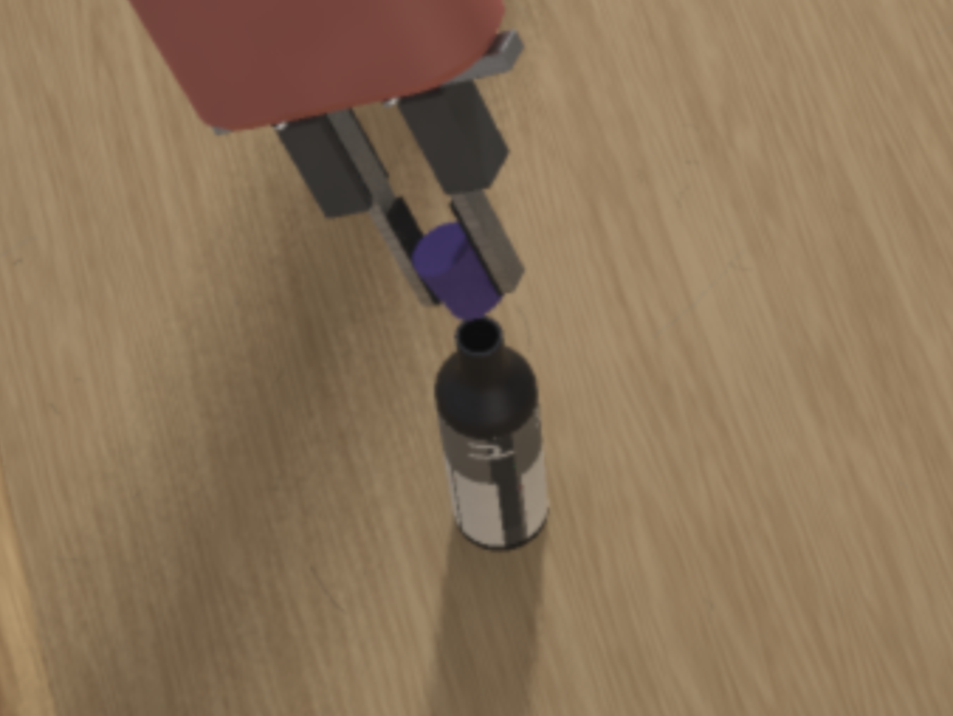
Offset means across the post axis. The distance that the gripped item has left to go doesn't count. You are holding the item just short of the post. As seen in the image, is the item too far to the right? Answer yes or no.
Yes
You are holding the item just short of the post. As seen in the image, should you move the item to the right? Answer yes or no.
No
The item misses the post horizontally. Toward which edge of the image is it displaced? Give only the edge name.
right
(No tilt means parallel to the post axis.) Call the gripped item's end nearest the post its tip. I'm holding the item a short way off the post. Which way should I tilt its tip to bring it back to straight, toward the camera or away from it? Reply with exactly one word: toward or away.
away
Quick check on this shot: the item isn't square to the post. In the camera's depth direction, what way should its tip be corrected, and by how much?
Away from the camera, 13°
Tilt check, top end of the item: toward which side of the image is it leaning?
Left
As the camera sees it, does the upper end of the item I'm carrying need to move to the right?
Yes
